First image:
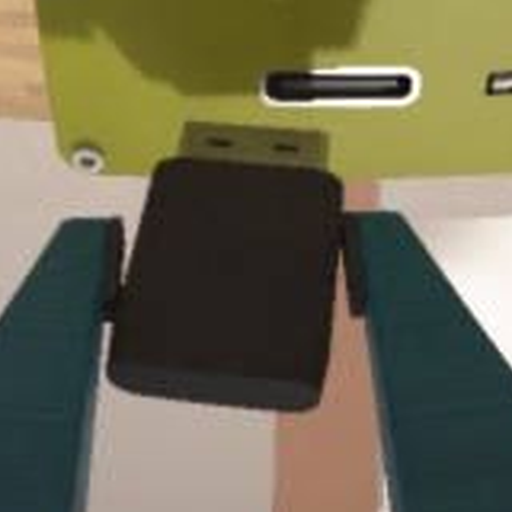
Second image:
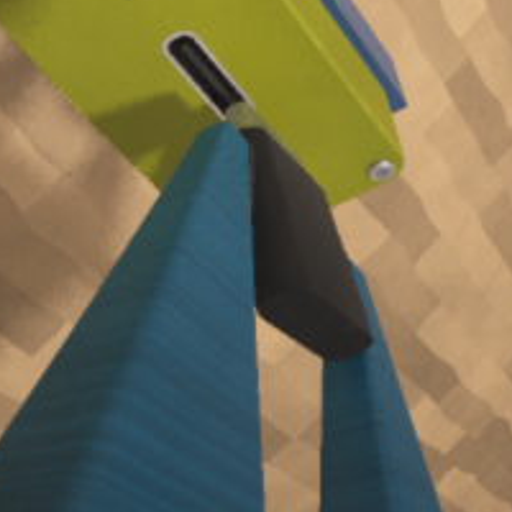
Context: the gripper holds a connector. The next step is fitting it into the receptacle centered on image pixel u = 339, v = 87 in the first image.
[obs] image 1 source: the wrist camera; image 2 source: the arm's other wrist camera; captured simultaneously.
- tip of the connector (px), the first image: (256, 135)
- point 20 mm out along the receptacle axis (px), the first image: (346, 180)
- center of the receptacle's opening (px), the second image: (210, 79)
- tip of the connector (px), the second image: (264, 137)
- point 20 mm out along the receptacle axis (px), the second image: (210, 151)
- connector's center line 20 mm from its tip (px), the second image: (286, 216)
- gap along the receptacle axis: 7.1 mm
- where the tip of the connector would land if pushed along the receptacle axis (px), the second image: (261, 113)
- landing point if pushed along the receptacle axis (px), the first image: (257, 104)

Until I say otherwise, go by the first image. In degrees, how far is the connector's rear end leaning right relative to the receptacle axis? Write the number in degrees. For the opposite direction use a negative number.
-6

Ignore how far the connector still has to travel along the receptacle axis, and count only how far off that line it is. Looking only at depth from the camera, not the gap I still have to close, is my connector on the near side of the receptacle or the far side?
It's on the far side.

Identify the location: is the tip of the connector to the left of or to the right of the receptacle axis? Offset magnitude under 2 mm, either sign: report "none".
left

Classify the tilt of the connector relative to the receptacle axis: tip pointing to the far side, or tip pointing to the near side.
near side

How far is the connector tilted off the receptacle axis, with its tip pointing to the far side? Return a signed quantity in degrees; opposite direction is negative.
-5

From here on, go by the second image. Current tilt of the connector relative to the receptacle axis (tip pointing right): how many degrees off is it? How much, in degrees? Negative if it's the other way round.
-7

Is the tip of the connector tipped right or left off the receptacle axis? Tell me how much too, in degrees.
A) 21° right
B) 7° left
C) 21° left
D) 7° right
B
